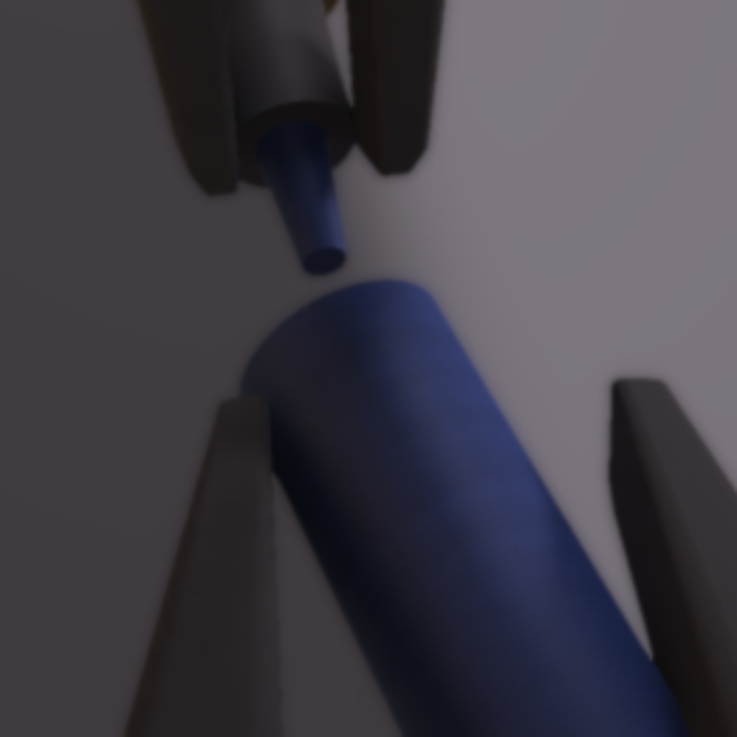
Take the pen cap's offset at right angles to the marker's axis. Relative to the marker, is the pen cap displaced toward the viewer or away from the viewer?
Away from the viewer
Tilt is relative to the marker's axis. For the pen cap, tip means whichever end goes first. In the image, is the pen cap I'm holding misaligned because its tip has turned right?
No
